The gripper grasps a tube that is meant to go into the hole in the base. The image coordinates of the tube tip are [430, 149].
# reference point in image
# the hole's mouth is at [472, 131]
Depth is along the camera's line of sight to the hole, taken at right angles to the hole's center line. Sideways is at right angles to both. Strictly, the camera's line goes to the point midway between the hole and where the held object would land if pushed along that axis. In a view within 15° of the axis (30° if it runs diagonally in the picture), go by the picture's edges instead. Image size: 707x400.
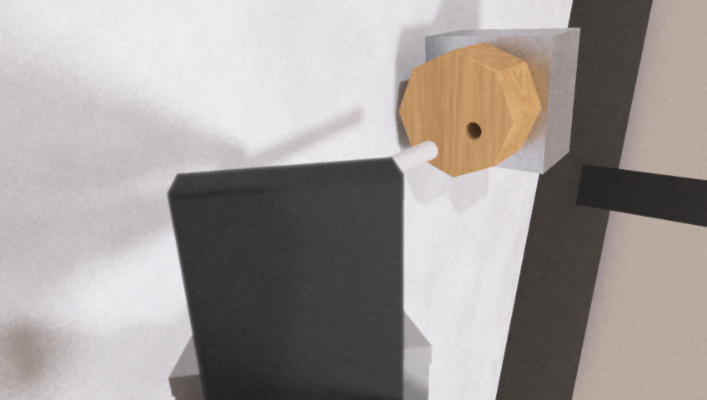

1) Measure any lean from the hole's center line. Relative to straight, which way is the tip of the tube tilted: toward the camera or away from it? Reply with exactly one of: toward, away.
toward
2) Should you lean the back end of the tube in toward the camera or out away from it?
toward
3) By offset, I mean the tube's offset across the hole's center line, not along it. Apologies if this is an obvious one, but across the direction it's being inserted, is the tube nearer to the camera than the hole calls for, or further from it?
further
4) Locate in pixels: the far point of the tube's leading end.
[423, 153]
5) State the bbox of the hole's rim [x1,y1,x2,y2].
[464, 122, 480, 139]
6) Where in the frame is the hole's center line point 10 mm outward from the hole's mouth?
[462, 136]
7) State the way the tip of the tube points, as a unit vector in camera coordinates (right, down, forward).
[0.71, -0.32, 0.63]
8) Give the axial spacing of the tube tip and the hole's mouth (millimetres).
33 mm
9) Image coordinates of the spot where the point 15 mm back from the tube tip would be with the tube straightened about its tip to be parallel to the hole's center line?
[410, 159]
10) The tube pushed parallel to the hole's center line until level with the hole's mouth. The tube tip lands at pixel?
[466, 131]
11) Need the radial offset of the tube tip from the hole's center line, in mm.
3 mm
